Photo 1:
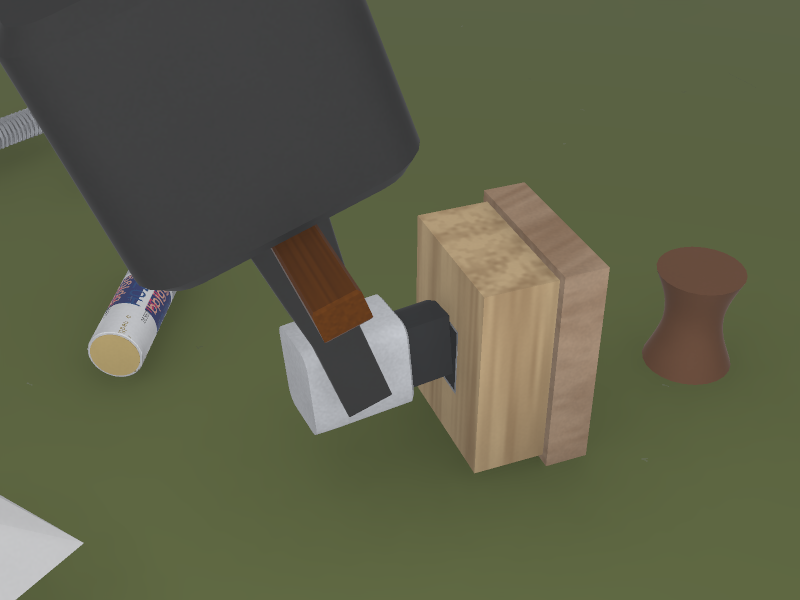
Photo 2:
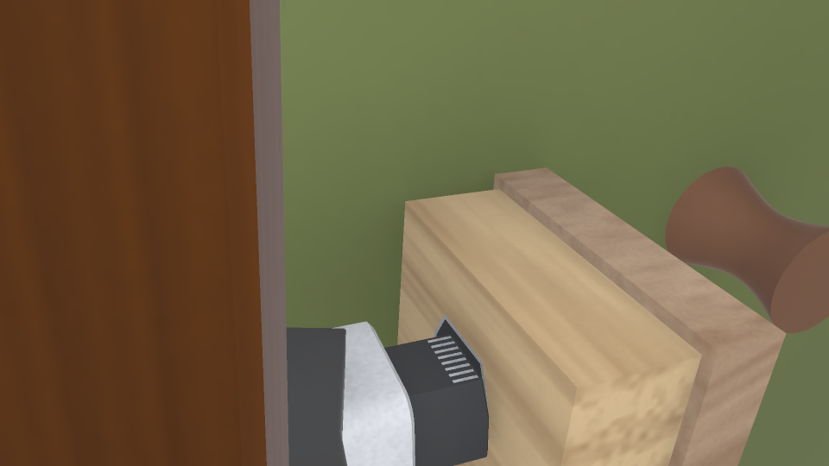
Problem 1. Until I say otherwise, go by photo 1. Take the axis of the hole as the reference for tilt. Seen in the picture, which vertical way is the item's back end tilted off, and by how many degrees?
Down, 5°
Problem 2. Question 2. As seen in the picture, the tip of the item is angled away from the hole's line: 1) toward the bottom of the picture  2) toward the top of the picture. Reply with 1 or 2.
2
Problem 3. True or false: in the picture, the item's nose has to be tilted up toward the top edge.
False
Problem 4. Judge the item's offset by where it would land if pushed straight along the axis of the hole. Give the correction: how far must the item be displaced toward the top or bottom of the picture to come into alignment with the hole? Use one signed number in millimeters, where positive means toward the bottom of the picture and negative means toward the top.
+3.9 mm
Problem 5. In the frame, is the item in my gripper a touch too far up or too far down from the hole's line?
up
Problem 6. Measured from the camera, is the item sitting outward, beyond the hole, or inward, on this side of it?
Inward
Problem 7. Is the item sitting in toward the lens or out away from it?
in
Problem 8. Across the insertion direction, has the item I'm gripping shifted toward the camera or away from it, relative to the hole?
It has shifted toward the camera.
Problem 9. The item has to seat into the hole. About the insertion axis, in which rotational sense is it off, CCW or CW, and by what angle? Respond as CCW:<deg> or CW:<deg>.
CCW:3
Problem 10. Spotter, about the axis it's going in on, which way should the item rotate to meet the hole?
Clockwise
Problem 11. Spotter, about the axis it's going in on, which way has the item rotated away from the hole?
Counterclockwise
